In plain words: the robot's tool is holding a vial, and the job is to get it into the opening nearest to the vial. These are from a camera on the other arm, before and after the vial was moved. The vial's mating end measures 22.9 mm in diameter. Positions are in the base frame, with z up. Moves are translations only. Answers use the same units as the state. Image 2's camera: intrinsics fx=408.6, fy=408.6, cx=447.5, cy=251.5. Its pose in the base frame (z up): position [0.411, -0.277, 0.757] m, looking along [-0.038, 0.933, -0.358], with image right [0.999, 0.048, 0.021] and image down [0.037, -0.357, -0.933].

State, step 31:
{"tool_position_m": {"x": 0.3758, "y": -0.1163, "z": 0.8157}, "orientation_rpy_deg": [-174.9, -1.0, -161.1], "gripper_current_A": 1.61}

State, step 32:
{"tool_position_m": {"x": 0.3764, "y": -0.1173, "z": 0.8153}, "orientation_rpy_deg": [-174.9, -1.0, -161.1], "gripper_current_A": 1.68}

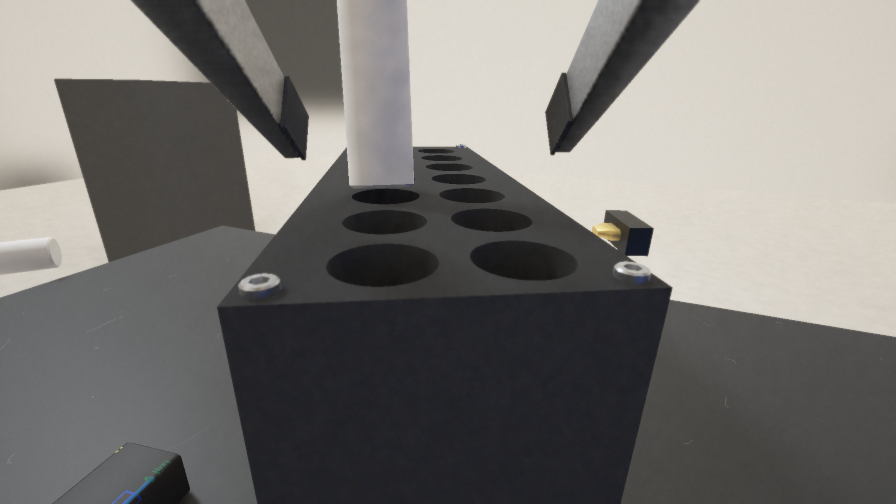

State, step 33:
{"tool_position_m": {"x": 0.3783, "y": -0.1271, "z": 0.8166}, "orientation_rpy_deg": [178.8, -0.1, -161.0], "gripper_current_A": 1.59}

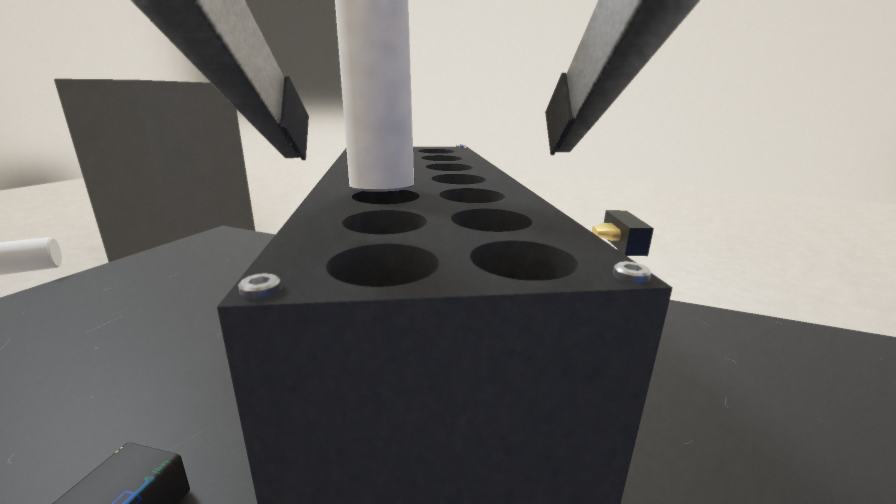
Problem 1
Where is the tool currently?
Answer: {"x": 0.3783, "y": -0.1271, "z": 0.8166}
